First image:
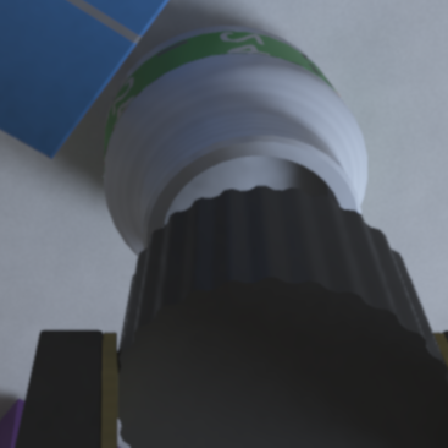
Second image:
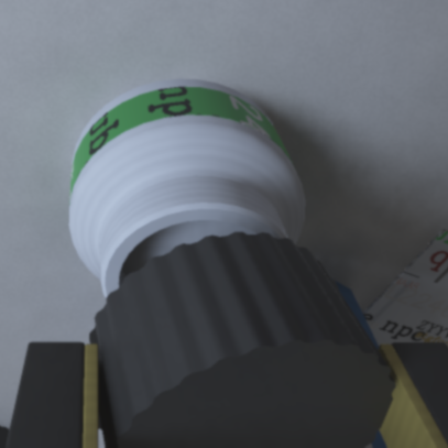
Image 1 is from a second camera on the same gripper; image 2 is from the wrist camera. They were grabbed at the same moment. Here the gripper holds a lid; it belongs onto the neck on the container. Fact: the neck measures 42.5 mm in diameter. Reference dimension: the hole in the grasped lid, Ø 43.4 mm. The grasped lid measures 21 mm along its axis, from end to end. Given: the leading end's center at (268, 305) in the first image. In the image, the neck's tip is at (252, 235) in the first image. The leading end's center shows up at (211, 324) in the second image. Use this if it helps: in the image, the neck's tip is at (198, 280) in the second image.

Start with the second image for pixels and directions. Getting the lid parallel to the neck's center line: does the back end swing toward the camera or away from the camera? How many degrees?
toward, 2.6 degrees

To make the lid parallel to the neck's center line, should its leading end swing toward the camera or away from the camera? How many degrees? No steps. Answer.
away, 2.6 degrees
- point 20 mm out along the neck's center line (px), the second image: (216, 368)

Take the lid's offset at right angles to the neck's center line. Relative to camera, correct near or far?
Far

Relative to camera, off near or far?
Near
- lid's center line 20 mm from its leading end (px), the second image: (254, 433)
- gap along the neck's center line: 13.7 mm
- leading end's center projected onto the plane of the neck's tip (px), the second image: (199, 268)

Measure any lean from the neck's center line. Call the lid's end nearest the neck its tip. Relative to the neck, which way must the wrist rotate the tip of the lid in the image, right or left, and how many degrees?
Right, 9.0 degrees

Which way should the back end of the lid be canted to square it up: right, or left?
It should be canted left.

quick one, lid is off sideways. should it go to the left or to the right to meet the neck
to the left
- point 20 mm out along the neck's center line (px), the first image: (279, 317)
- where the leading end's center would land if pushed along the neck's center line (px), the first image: (251, 251)
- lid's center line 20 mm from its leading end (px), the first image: (278, 411)
